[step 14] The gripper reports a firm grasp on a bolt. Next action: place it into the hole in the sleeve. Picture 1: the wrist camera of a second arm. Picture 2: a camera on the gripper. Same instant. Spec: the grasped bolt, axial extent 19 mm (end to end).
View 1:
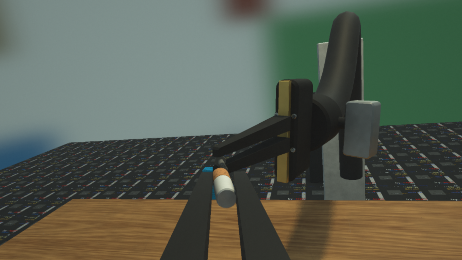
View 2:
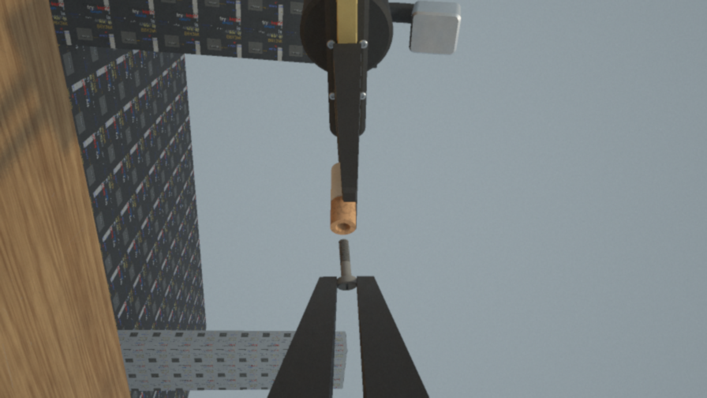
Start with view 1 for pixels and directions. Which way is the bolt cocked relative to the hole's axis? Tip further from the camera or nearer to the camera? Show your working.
Tip at [225, 170]
10 mm back along its center line: [222, 164]
If it were straight, that would be at [223, 165]
The difference has a component of 1.2 px nearer to the camera
At about 1.43 px/mm, that's 1.2 / 1.43 = 0.8 mm
Its back end leans asin(0.8 / 10) = 5° that way, so its tip points further from the camera
Answer: Further

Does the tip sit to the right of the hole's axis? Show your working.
Tip at [225, 170], hole at [220, 176]
Gap along the axis ≈ 9.6 mm
Pushed straight in, it lands at [227, 175]
Its miss has a component of 6.7 px to the right
Scale that way ≈ 1.66 px/mm
Offset = 6.7 / 1.66 = 4.0 mm
Answer: Yes

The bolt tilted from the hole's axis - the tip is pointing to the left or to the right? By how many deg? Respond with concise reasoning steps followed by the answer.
Tip at [225, 170]
10 mm back along its center line: [222, 164]
If it were straight, that would be at [223, 165]
The difference has a component of 0.9 px to the left
At about 1.5 px/mm, that's 0.9 / 1.5 = 0.6 mm
Its back end leans asin(0.6 / 10) = 3° that way, so its tip points to the right
Answer: 3 degrees right
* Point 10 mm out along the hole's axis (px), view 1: [218, 170]
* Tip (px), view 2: [343, 241]
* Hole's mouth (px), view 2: [343, 227]
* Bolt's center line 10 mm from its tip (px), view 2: [345, 264]
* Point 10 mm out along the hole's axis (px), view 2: [343, 248]
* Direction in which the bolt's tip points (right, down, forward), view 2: [-0.08, -0.82, 0.57]
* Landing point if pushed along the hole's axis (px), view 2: [343, 221]
